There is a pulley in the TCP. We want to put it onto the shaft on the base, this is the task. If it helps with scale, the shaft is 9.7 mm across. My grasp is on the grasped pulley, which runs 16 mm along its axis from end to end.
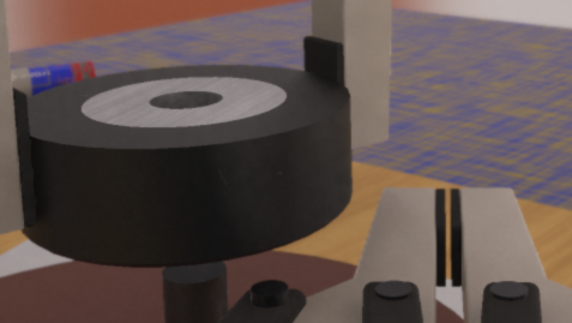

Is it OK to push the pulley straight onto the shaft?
Yes. It's lined up and straight, so guide it straight on.
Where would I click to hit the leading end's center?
(191, 202)
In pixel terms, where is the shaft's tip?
(194, 270)
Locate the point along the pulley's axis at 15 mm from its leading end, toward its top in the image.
(186, 106)
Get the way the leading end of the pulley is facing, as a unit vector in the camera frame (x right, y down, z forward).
[0.01, 0.98, 0.18]
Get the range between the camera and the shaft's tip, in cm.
15.7 cm
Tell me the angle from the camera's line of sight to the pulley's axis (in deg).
70°
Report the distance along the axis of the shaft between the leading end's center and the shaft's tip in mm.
11 mm
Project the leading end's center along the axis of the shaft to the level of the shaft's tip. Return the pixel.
(195, 270)
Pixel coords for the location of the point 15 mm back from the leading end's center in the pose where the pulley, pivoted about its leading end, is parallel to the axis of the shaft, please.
(186, 106)
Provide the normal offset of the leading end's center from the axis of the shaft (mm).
0 mm
